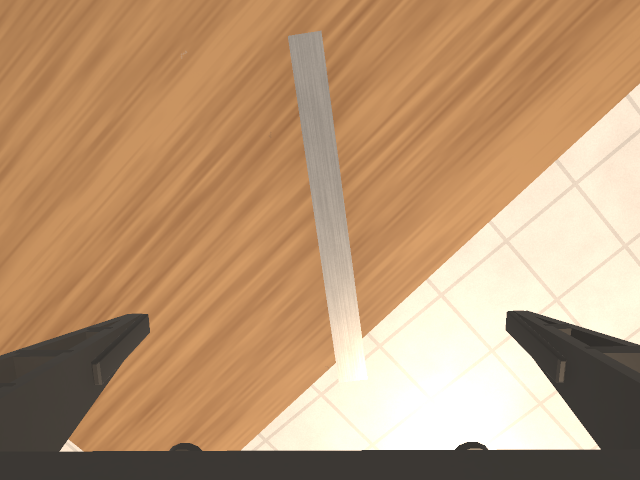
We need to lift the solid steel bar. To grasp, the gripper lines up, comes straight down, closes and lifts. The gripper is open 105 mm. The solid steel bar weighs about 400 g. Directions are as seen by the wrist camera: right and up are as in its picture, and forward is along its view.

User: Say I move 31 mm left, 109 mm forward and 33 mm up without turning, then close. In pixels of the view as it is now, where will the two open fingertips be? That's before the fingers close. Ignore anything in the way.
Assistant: (168, 224) and (363, 222)

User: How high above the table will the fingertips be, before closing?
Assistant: 8 mm

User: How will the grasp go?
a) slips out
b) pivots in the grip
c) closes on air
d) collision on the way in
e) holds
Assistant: e

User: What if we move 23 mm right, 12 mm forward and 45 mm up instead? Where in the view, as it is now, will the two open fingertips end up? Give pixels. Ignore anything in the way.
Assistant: (234, 177) and (560, 173)

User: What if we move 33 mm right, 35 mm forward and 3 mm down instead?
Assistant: (273, 314) and (556, 312)

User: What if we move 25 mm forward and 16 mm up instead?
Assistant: (176, 265) and (476, 262)

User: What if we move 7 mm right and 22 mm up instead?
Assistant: (174, 250) and (530, 246)

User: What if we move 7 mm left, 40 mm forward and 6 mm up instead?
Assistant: (170, 289) and (442, 286)

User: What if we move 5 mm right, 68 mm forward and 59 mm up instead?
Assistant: (218, 164) and (453, 161)
